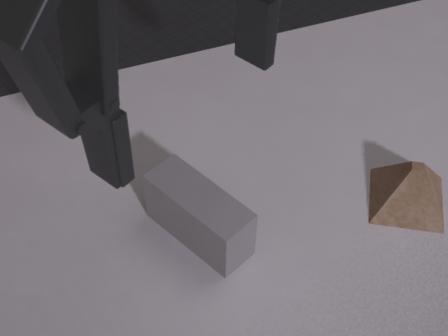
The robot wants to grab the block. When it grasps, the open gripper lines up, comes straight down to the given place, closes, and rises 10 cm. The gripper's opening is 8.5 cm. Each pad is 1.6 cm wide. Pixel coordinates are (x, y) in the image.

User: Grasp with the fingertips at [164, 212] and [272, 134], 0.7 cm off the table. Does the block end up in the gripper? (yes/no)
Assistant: no
